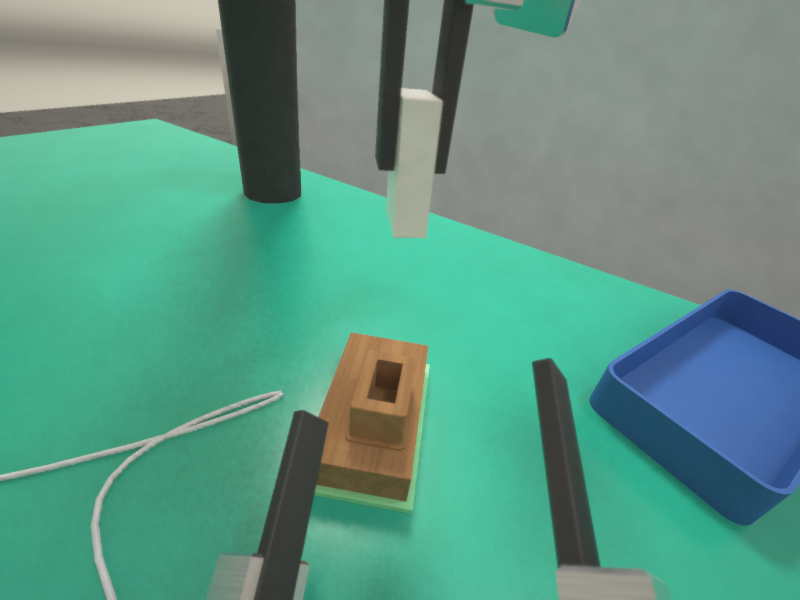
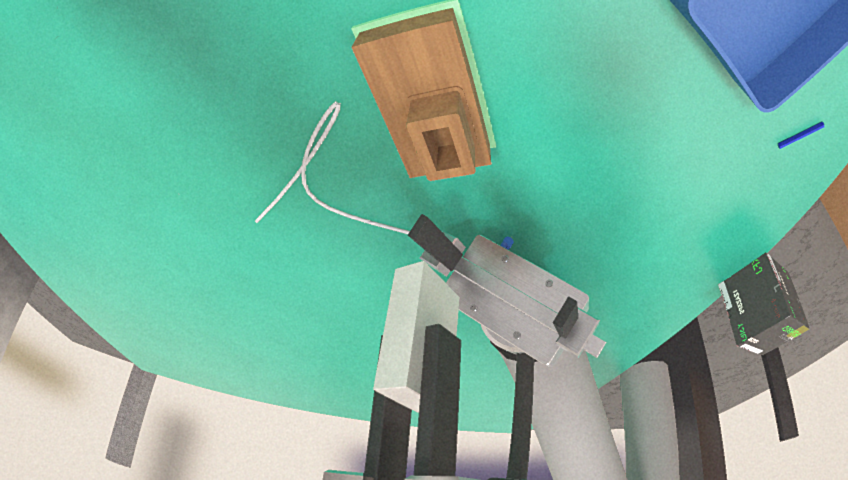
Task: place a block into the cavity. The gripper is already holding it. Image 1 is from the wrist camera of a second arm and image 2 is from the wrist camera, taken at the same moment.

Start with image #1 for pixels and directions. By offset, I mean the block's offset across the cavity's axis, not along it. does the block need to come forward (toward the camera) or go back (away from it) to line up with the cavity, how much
forward, 4.6 mm
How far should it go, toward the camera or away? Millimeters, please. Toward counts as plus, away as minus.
+4.6 mm
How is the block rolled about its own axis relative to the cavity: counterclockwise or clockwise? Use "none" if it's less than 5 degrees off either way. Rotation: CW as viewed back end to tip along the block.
counterclockwise
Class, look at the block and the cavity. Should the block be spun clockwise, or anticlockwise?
clockwise
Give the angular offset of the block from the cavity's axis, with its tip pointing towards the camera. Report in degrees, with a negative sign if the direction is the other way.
2
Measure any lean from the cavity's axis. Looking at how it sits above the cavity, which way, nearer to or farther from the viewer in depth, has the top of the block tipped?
Away from the viewer
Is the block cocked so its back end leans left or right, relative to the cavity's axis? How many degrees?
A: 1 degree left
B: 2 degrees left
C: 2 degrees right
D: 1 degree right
B
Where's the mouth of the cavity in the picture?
x=385, y=380
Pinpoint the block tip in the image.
x=404, y=224
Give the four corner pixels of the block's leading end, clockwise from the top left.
x=385, y=211, x=414, y=212, x=426, y=238, x=393, y=238
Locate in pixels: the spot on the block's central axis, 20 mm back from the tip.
x=409, y=168
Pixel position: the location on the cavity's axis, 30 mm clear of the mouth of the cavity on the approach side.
x=391, y=331
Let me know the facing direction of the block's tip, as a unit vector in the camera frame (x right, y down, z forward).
[-0.09, 0.83, 0.56]
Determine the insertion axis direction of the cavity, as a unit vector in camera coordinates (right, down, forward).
[-0.11, 0.80, 0.58]
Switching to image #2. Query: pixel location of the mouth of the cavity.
x=442, y=150
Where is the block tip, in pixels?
x=428, y=283
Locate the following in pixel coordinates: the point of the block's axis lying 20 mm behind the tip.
x=421, y=335
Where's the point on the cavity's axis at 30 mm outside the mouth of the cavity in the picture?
x=439, y=194
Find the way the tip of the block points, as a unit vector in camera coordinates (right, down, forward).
[0.12, -0.77, 0.63]
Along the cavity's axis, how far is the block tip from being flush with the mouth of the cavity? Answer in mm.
77.0 mm
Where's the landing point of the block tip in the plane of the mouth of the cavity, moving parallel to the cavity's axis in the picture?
x=439, y=142
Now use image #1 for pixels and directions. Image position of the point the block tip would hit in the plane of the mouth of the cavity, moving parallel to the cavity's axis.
x=387, y=373
